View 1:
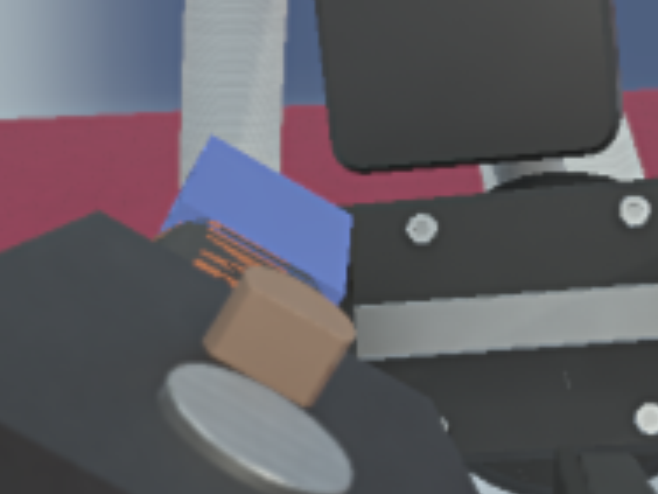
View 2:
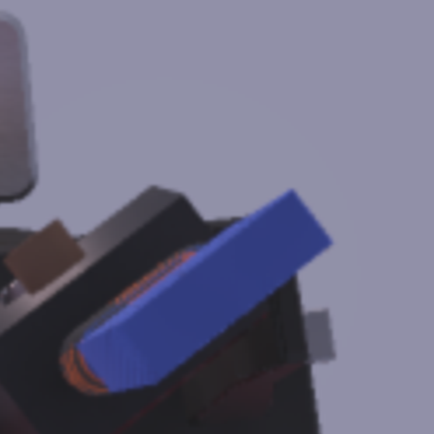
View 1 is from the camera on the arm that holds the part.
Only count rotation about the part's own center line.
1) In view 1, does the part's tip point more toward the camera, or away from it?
Away
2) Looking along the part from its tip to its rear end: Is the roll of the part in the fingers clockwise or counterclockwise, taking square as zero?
Counterclockwise
